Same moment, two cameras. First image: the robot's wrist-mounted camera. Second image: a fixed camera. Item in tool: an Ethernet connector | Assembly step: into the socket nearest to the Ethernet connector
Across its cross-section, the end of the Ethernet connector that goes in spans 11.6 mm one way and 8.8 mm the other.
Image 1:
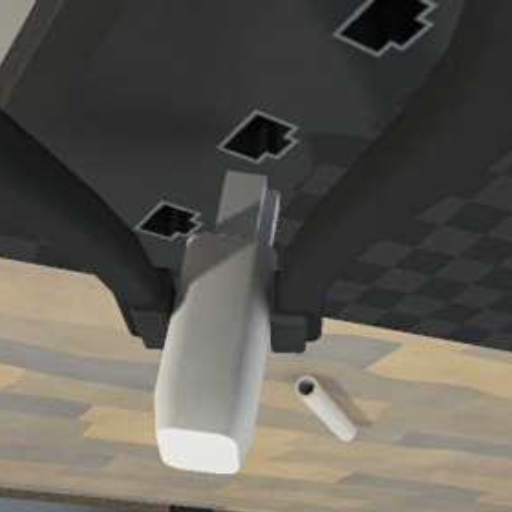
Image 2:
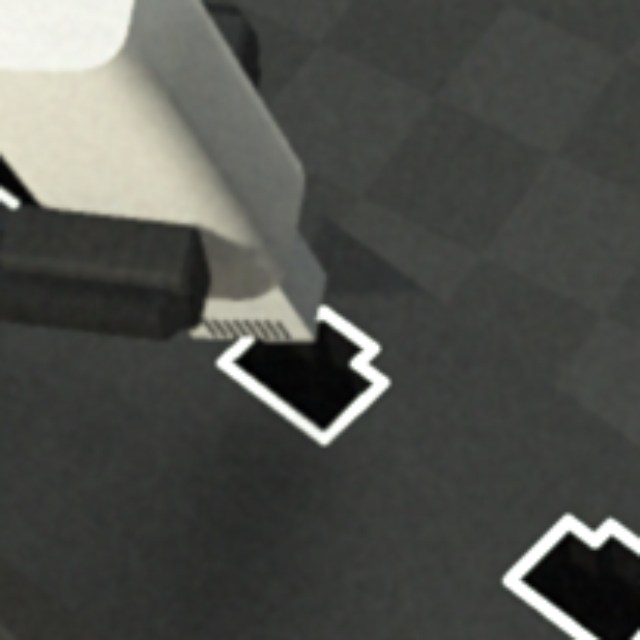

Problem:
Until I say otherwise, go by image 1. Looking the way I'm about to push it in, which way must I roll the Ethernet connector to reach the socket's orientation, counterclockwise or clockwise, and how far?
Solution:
Clockwise, 33°.
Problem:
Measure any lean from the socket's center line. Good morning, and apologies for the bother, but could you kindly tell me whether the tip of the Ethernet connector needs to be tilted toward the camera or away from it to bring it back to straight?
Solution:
Toward
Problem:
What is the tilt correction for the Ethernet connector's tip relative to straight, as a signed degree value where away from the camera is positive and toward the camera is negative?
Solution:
-9°
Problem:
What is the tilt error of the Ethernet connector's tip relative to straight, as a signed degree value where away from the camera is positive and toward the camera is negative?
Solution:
+9°
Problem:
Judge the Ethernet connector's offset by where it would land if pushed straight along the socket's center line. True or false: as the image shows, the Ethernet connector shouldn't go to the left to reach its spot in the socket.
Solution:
True
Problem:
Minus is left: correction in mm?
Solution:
1 mm
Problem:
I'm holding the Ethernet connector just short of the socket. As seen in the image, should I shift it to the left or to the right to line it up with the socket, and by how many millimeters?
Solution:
To the right, 1 mm
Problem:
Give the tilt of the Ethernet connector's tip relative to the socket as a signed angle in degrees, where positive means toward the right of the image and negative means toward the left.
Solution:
+7°
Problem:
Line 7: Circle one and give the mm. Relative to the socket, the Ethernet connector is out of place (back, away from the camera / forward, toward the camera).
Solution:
Forward, toward the camera, 2 mm
